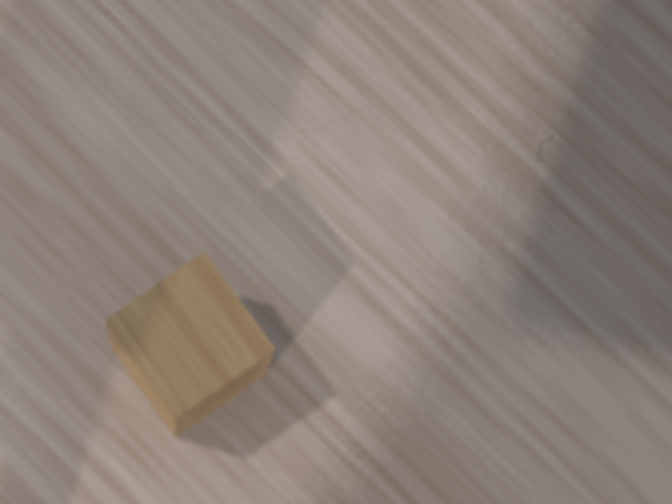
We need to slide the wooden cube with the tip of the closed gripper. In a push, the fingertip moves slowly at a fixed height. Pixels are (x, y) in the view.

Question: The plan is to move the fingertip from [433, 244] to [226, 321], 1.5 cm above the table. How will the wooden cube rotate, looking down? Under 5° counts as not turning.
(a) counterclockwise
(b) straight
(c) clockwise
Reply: b
